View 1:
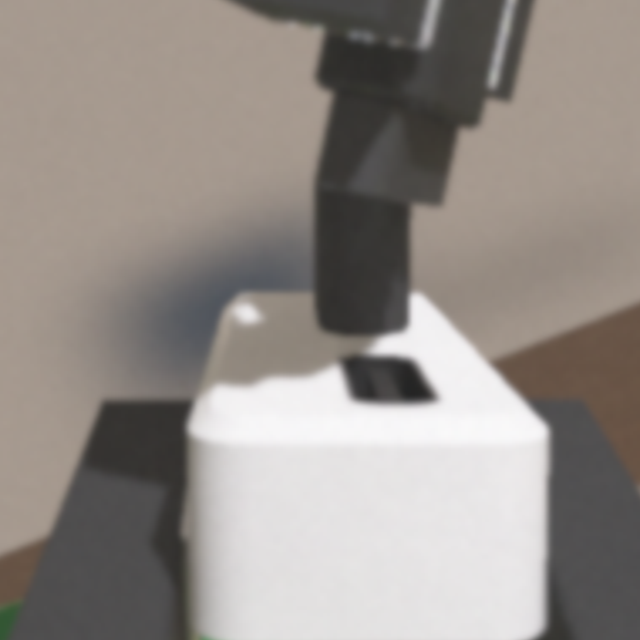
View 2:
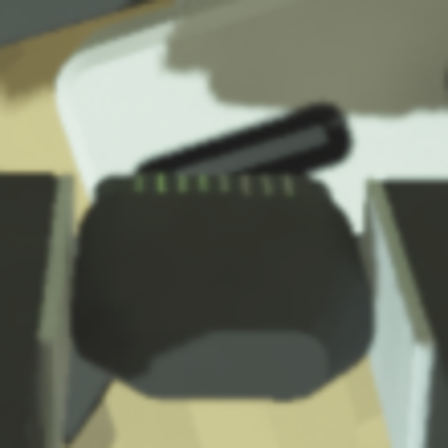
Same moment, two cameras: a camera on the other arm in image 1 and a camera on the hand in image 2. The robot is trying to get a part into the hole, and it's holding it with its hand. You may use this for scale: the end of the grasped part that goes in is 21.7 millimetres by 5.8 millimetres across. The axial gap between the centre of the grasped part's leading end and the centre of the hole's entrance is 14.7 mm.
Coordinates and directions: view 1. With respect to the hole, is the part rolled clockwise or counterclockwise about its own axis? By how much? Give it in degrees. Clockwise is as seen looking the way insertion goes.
Clockwise, 20 degrees
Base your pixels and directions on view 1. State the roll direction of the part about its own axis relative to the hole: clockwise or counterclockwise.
Clockwise
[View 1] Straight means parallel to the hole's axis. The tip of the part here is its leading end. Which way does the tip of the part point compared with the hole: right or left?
Left
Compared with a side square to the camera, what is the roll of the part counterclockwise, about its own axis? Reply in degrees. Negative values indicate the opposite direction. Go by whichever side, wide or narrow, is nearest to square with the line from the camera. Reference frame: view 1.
-15
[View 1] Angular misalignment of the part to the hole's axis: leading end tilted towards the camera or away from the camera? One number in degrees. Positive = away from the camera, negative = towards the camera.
-2
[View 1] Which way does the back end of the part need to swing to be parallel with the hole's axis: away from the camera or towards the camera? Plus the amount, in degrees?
Towards, 2 degrees
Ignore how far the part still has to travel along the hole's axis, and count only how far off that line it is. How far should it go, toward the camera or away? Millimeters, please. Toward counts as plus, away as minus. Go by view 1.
-2.3 mm
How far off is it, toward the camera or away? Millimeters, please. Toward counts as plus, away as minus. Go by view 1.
+2.3 mm
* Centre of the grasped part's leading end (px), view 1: (382, 197)
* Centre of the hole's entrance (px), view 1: (385, 377)
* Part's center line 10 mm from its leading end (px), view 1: (410, 71)
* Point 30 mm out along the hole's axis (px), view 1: (388, 2)
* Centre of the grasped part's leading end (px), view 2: (211, 202)
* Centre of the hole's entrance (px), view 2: (240, 161)
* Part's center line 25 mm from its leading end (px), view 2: (224, 351)
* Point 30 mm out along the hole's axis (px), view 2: (233, 250)
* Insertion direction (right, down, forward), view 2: [0.09, -0.13, 0.99]
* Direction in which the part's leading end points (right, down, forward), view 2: [0.01, -0.32, 0.95]
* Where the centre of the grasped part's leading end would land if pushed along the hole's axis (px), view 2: (217, 163)
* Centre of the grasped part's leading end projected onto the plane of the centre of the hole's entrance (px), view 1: (381, 383)
